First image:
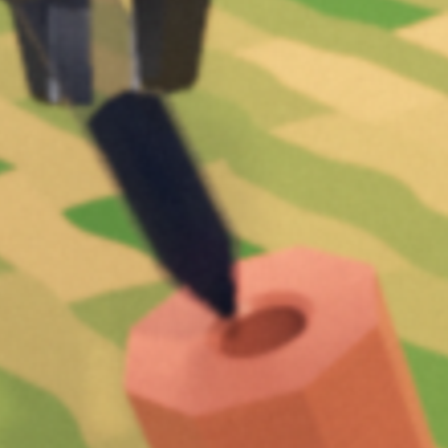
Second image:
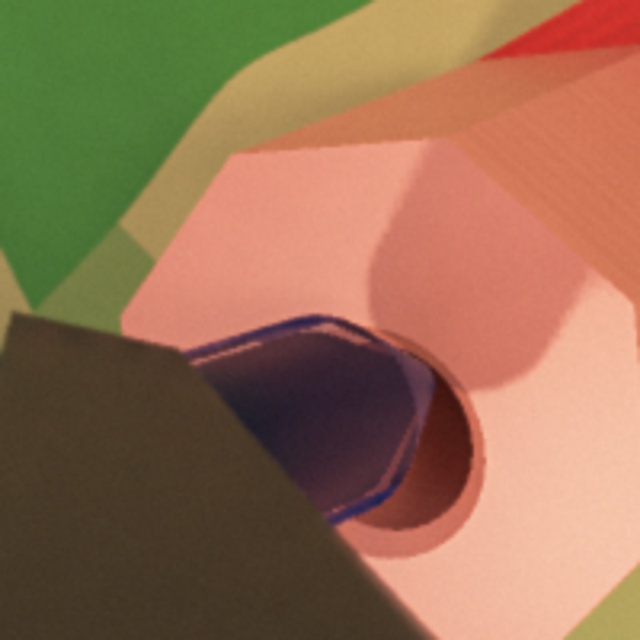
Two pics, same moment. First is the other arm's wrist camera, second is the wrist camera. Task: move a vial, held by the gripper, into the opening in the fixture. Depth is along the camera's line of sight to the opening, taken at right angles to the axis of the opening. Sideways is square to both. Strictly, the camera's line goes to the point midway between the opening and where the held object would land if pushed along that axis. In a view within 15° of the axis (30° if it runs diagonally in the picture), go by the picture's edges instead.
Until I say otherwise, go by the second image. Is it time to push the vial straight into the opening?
Not yet. Tilt the vial's back end 6° toward the bottom of the picture, pivoting on its tip. Move the vial 2 mm toward the bottom of the picture and 7 mm away from the viewer. Then push it straight in.
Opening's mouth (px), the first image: (259, 324)
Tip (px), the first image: (230, 315)
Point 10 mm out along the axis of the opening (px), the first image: (243, 280)
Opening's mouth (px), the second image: (370, 444)
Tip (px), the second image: (412, 382)
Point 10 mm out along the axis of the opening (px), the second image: (317, 479)
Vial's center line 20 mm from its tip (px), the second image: (290, 429)
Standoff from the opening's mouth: 0 mm
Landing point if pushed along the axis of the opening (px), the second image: (414, 381)
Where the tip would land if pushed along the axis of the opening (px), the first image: (231, 317)
